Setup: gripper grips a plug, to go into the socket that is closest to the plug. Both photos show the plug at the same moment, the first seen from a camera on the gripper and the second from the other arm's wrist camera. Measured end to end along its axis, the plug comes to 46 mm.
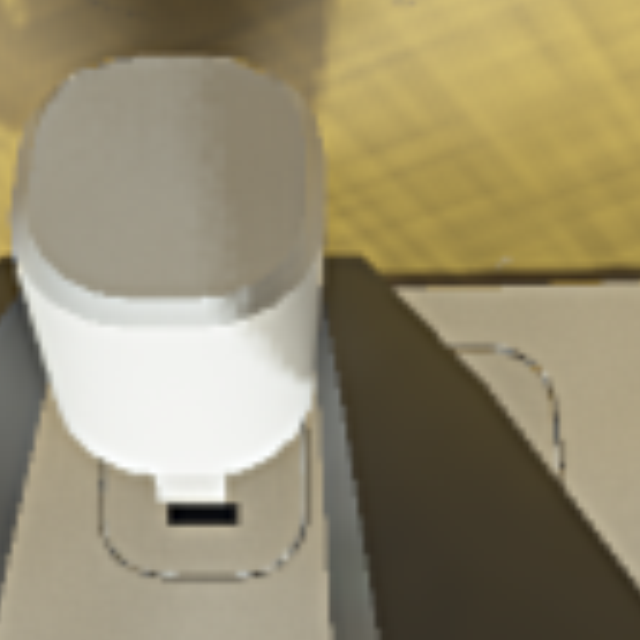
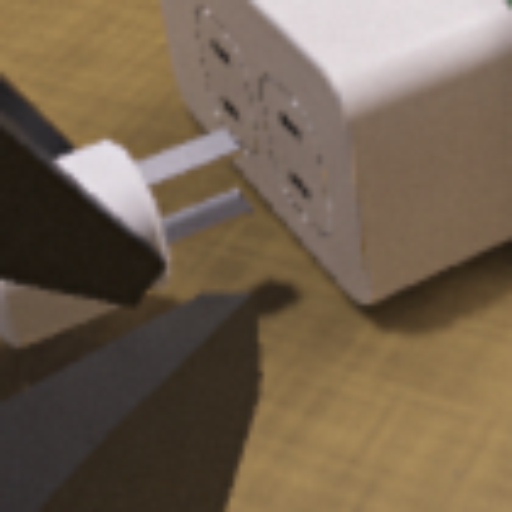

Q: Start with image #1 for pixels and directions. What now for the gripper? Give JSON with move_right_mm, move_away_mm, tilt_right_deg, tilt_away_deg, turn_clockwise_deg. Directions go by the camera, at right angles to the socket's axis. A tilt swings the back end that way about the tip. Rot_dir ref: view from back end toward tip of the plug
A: {"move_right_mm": 0.7, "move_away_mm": 1.8, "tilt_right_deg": 0, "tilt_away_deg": 0, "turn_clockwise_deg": 0}
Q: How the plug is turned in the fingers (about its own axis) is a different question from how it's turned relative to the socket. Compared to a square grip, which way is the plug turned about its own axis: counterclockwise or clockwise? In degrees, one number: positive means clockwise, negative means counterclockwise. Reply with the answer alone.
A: 0
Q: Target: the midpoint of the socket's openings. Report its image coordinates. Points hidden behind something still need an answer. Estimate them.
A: (203, 459)
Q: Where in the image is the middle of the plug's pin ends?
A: (194, 436)
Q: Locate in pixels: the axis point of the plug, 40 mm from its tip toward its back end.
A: (171, 217)
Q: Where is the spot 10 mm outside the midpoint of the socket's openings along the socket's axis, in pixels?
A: (199, 420)
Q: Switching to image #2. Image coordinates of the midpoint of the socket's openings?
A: (295, 156)
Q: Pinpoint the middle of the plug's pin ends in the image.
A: (240, 171)
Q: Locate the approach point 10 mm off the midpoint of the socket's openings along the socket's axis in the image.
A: (242, 178)
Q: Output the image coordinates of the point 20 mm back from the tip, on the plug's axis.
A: (129, 216)
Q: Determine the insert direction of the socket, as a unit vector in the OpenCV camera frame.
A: [0.81, -0.34, 0.48]
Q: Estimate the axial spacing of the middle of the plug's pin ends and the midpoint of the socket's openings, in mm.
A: 10.2 mm
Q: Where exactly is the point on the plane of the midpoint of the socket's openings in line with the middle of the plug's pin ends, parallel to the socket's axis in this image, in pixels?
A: (295, 149)
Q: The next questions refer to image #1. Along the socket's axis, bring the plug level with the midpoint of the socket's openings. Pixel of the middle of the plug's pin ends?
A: (199, 475)
